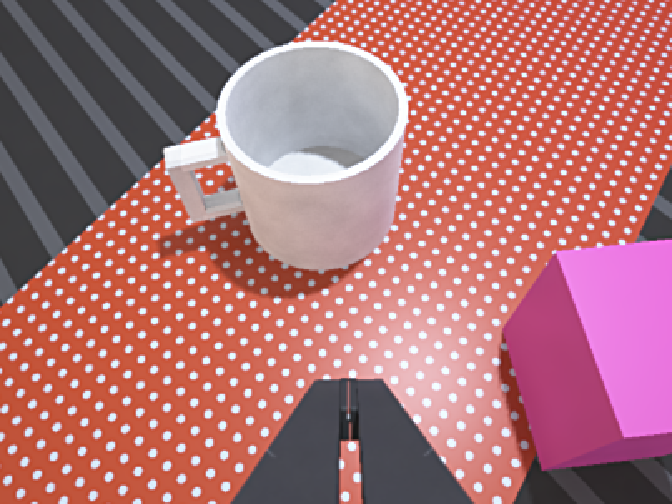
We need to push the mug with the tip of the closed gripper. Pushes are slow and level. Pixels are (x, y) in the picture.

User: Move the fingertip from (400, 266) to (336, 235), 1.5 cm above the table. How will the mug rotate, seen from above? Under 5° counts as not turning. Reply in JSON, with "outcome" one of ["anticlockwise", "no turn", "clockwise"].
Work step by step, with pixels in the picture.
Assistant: In the picture, it goes mostly left.
The center of mass is at (307, 171). Projected to the push's height, it's at (309, 191).
The push's line passes below the center of mass.
Pushing left, below the center of mass, turns it clockwise.
Answer: {"outcome": "clockwise"}
